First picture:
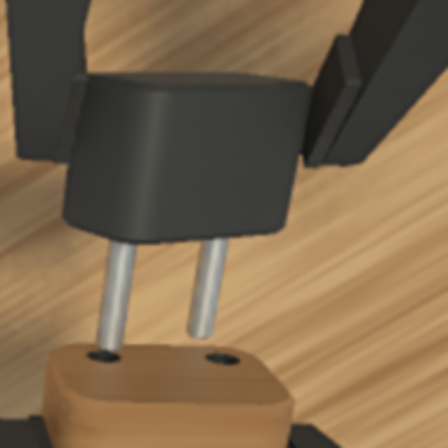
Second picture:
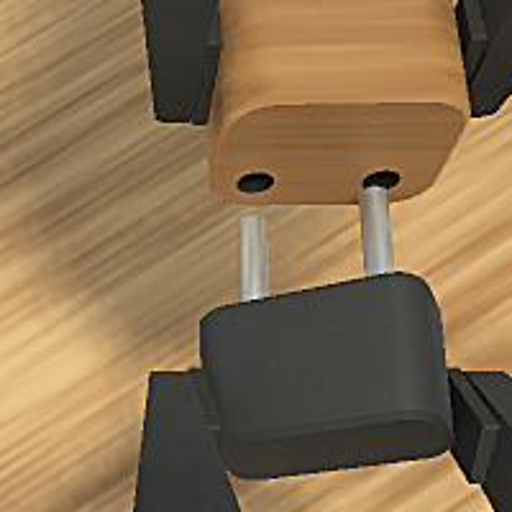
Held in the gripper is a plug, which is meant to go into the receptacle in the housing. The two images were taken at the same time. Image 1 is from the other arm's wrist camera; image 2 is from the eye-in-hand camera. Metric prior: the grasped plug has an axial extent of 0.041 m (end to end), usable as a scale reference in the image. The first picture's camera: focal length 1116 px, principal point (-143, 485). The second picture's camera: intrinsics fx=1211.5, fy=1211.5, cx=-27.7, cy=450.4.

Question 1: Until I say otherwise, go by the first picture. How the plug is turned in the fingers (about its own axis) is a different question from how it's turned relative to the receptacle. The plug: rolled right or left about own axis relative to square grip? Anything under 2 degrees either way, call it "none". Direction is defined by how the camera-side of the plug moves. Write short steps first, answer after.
Across its tip, its midline runs from (98, 349) to (207, 335)
Square in the fingers, that would run from (83, 338) to (225, 345)
So it's rolled about 29° right
Answer: right
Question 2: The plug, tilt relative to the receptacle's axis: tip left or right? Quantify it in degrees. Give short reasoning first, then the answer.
Tip at (154, 342)
30 mm back along its center line: (184, 154)
If it were straight, that would be at (182, 154)
The difference has a component of 1.9 px right
At about 6.77 px/mm, that's 1.9 / 6.77 = 0.3 mm
Its rear end leans asin(0.3 / 30) = 1° that way, so its tip points left
Answer: 1 degree left
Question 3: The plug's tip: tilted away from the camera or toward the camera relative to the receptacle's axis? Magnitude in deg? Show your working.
If it were straight, the plug would be seen about 72° from end-on
It's seen about 74° from end-on
Its rear end leans 74 - 72 = 2° away from the camera, so its tip points toward the camera
Answer: 2 degrees toward
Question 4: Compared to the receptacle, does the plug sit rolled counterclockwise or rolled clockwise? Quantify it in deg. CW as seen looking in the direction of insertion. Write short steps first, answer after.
Across its tip, its midline runs from (98, 349) to (207, 335)
Matched to the receptacle, that would run from (84, 339) to (224, 345)
So it's rolled about 27° counterclockwise
Answer: 27 degrees counterclockwise
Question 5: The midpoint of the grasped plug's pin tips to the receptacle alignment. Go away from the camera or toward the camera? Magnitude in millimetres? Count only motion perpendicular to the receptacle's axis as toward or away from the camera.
5.6 mm toward
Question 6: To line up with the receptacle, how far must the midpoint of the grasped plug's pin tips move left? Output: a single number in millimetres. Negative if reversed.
-1.7
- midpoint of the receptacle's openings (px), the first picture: (163, 357)
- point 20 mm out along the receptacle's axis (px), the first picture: (182, 233)
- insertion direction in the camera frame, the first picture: [-0.02, 0.89, 0.45]
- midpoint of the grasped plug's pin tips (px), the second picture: (310, 206)
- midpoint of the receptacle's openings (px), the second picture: (318, 182)
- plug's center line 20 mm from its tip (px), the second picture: (318, 321)
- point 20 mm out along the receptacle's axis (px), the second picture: (329, 297)
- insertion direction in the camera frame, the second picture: [0.02, -0.93, 0.36]
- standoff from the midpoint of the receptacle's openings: 0.5 mm
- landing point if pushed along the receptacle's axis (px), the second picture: (310, 203)
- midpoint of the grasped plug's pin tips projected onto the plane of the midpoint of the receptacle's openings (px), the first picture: (154, 345)
